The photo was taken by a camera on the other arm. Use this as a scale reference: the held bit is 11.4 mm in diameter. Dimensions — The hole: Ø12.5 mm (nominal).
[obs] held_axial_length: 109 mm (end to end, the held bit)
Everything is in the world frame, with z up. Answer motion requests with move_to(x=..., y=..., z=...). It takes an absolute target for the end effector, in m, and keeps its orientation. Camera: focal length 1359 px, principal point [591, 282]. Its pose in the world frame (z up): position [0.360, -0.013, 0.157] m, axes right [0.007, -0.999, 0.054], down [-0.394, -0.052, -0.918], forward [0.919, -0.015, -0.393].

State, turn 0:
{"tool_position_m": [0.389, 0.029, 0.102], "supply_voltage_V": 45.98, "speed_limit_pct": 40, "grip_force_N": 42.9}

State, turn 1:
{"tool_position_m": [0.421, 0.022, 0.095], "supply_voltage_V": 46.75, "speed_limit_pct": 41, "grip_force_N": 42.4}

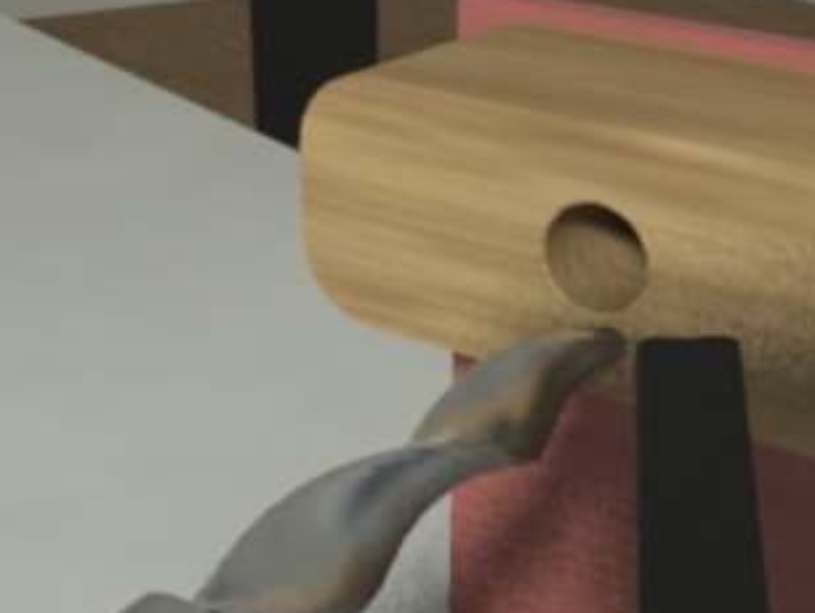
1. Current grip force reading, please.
42.4 N
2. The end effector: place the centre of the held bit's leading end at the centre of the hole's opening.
move_to(x=0.423, y=0.022, z=0.105)
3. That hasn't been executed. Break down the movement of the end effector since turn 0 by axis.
[0.032, -0.007, -0.007]
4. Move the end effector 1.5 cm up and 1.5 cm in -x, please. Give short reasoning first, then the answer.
Now at [0.421, 0.022, 0.095]
Move by [-0.015, 0.000, 0.015]
x: 0.421 - 0.015 = 0.406
y: 0.022 + 0.000 = 0.022
z: 0.095 + 0.015 = 0.110
Answer: move_to(x=0.406, y=0.022, z=0.110)
